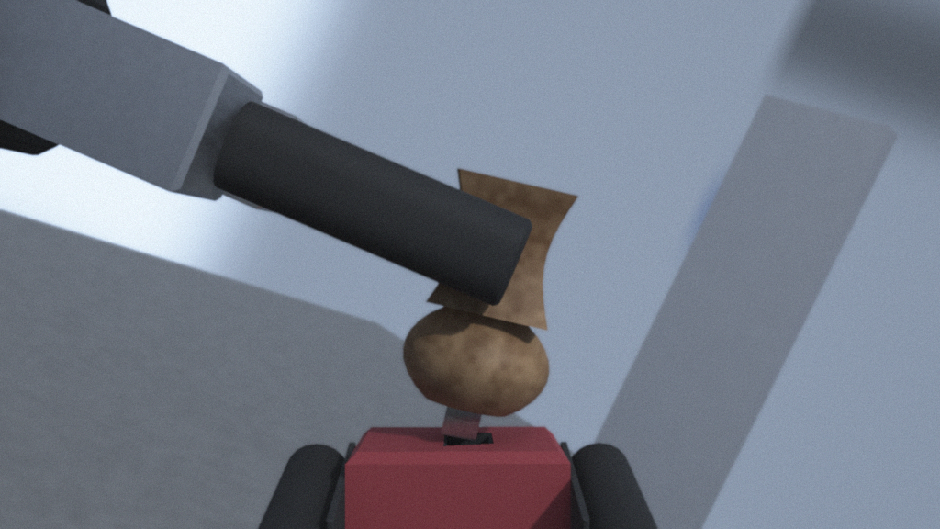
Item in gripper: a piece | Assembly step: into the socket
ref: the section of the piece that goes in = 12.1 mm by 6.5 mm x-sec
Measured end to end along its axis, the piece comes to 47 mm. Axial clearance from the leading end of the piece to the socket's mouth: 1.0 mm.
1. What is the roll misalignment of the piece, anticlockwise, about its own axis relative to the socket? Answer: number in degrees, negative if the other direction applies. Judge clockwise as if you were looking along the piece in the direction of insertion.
-2

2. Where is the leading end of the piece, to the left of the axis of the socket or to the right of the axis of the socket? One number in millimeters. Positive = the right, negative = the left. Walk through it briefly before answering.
Leading end at (459, 433), socket at (468, 438)
Gap along the axis ≈ 1.0 mm
Pushed straight in, it lands at (459, 438)
Its miss has a component of 9.4 px to the left
Scale that way ≈ 5.32 px/mm
Offset = 9.4 / 5.32 = 1.8 mm
=> -1.8
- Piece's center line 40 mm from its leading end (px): (507, 226)
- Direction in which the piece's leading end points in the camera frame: [-0.23, 0.97, -0.03]
